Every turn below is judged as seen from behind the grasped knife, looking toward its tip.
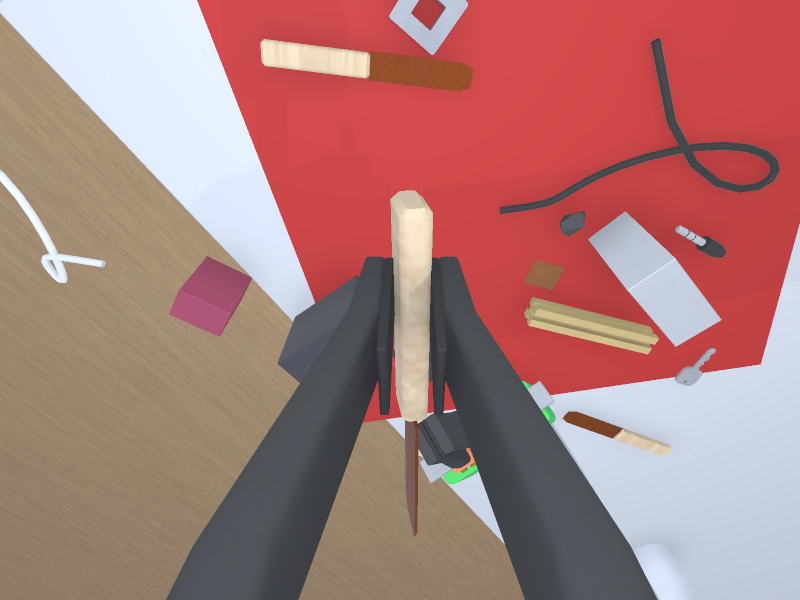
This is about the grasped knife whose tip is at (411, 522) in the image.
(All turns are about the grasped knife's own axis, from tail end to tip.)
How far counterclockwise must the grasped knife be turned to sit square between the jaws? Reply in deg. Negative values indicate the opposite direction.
-12
